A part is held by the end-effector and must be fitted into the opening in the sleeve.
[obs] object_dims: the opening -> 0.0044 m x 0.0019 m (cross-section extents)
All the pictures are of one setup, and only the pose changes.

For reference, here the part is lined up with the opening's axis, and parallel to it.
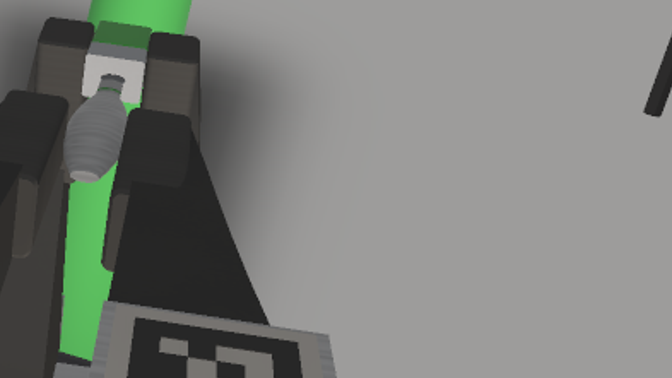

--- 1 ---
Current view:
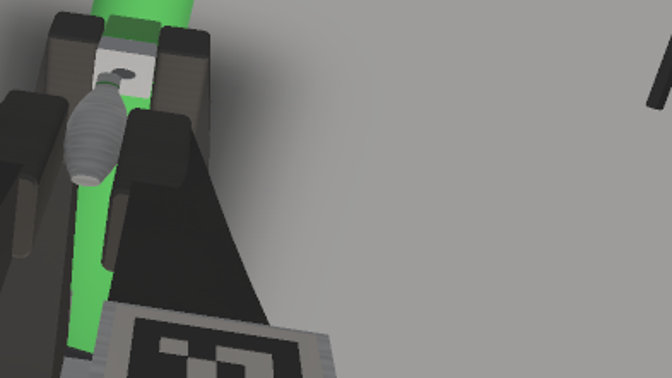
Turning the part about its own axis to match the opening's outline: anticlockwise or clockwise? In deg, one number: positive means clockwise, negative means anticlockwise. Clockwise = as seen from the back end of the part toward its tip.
0.0
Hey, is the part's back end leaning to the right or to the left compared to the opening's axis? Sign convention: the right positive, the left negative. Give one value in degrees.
1.3
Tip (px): (109, 76)

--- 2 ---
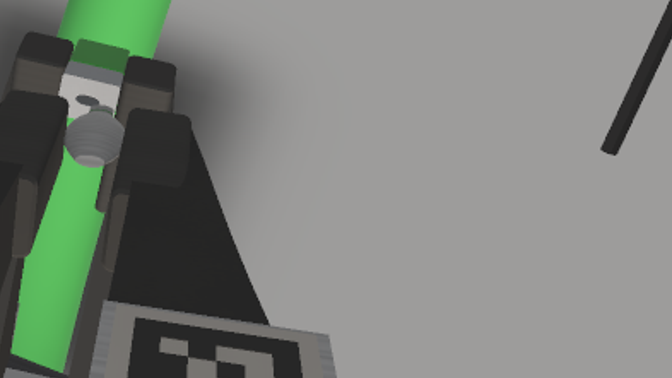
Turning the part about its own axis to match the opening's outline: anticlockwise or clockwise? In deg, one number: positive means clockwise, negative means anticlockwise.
5.3
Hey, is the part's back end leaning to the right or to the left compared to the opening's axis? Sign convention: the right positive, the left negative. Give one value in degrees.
0.4
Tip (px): (102, 109)

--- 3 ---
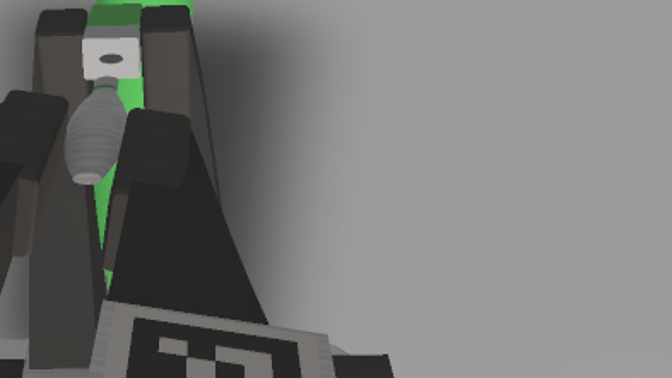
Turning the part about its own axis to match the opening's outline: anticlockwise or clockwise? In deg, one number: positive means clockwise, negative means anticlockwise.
0.0
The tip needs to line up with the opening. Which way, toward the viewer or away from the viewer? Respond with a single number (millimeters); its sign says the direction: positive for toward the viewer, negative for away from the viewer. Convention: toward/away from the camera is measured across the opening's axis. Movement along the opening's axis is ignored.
0.0
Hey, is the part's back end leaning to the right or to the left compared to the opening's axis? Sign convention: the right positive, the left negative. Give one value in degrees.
-0.2
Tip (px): (107, 80)
